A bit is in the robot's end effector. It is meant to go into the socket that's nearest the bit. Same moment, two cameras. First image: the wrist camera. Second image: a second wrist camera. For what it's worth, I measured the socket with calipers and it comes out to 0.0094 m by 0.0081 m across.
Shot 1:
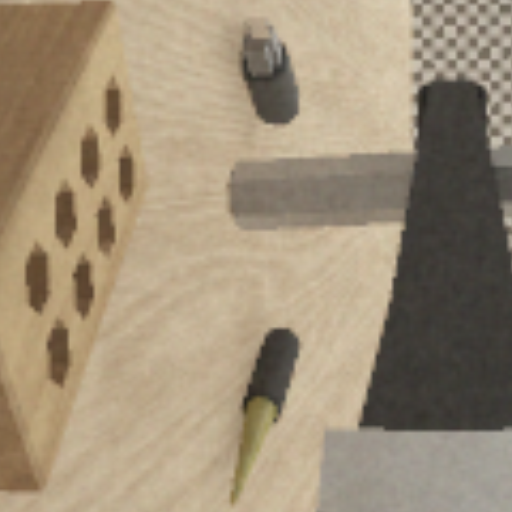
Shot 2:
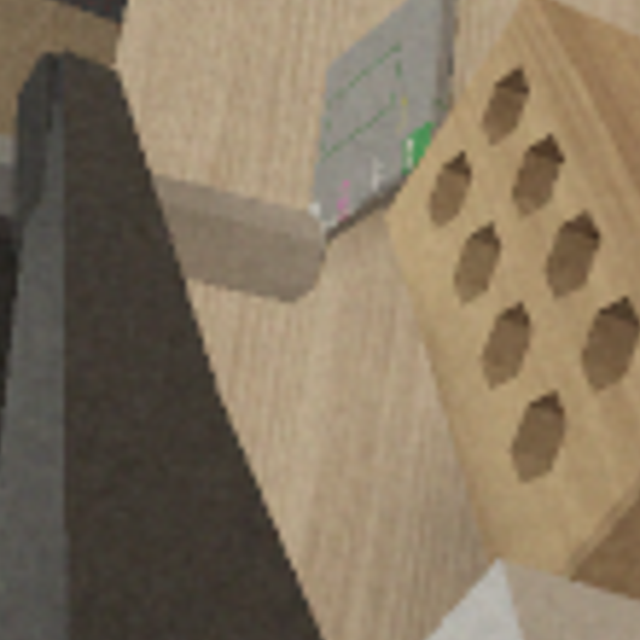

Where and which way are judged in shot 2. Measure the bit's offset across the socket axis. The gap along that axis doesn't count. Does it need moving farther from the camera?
No.
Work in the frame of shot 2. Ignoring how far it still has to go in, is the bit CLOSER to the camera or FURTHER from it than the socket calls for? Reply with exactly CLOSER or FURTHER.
FURTHER
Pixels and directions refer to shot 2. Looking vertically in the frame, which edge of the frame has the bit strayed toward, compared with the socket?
The top edge
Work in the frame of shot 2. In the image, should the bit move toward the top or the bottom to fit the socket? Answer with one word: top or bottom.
bottom
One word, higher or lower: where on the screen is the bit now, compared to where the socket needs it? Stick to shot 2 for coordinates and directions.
higher
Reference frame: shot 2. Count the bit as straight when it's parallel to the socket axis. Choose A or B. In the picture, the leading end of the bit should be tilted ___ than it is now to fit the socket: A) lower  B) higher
A
